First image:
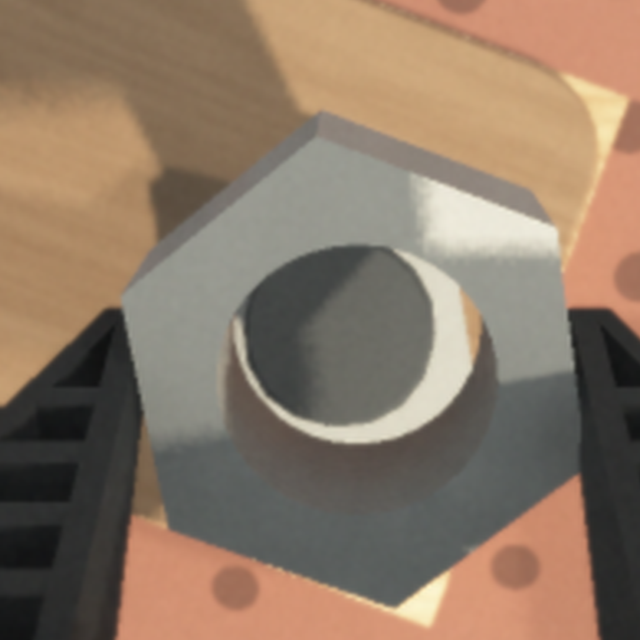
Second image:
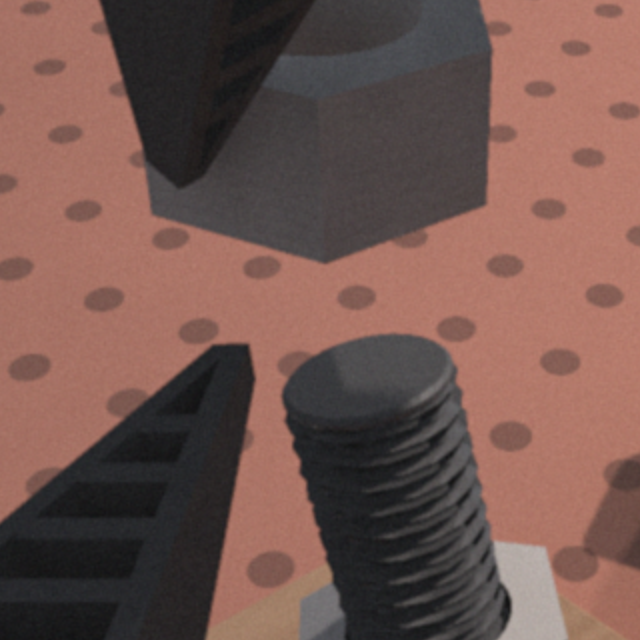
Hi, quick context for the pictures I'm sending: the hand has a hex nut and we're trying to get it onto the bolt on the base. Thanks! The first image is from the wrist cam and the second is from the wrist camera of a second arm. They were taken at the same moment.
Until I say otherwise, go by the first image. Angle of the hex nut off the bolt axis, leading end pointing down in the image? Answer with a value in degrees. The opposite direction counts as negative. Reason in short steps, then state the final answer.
Leading end at (357, 326)
10 mm back along its center line: (357, 357)
If it were straight, that would be at (360, 324)
The difference has a component of 33.4 px down in the image
At about 12.78 px/mm, that's 33.4 / 12.78 = 2.6 mm
Its tail end leans asin(2.6 / 10) = 15° that way, so its leading end points up in the image
Answer: -15

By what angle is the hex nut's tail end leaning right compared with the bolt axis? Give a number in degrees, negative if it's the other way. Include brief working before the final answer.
Leading end at (357, 326)
10 mm back along its center line: (357, 357)
If it were straight, that would be at (360, 324)
The difference has a component of 3.4 px left
At about 12.77 px/mm, that's 3.4 / 12.77 = 0.3 mm
Its tail end leans asin(0.3 / 10) = 2° that way, so its leading end points right
Answer: -2

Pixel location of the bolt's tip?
(339, 330)

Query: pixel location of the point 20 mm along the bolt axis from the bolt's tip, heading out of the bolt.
(342, 328)

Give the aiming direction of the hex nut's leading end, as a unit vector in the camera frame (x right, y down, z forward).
[0.00, -0.26, 0.97]

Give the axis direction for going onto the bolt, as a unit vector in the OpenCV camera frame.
[-0.03, 0.00, 1.00]

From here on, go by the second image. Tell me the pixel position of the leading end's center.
(319, 163)

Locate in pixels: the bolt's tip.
(366, 373)

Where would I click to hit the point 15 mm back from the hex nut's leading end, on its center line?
(313, 26)

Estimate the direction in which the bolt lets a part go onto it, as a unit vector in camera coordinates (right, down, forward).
[0.15, 0.86, 0.50]

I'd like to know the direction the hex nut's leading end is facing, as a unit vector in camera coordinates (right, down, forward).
[-0.07, 0.77, 0.63]

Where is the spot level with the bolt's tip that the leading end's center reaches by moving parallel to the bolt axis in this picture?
(371, 368)

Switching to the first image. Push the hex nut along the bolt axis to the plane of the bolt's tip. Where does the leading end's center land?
(350, 329)

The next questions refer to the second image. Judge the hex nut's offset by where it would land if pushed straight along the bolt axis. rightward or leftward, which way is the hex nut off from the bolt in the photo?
rightward

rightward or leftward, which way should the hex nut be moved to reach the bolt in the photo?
leftward
